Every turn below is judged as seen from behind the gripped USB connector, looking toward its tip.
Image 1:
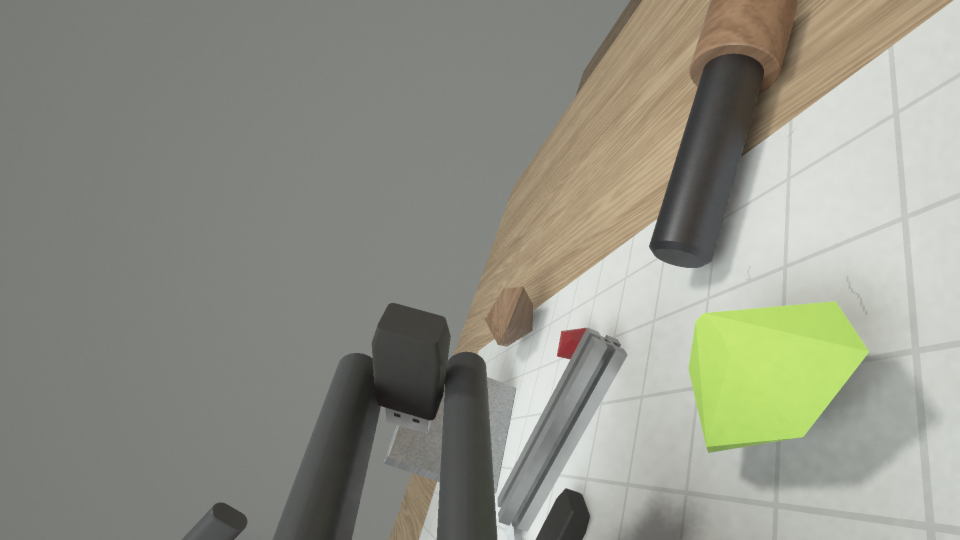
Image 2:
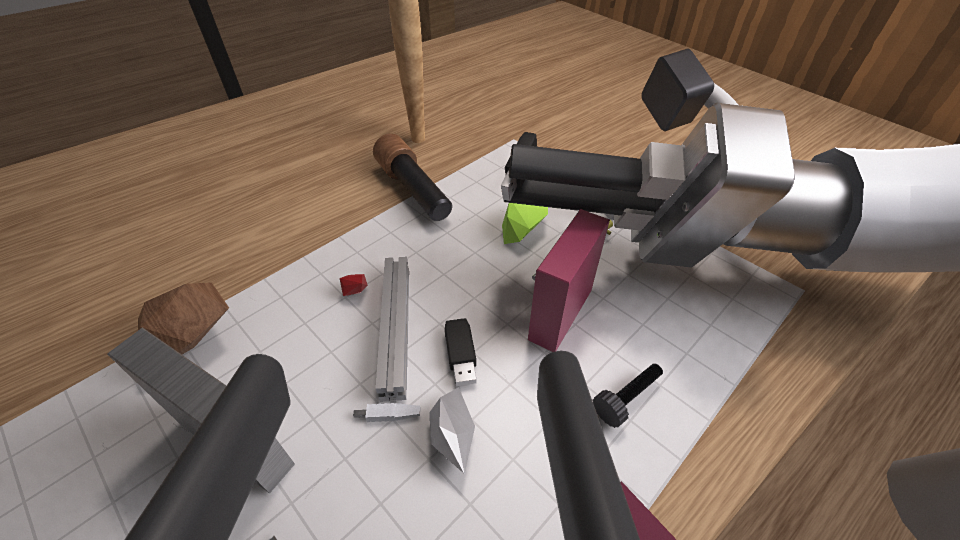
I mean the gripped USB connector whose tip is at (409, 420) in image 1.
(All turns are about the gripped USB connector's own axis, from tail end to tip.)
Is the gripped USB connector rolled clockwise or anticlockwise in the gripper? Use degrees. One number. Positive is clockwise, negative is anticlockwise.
15
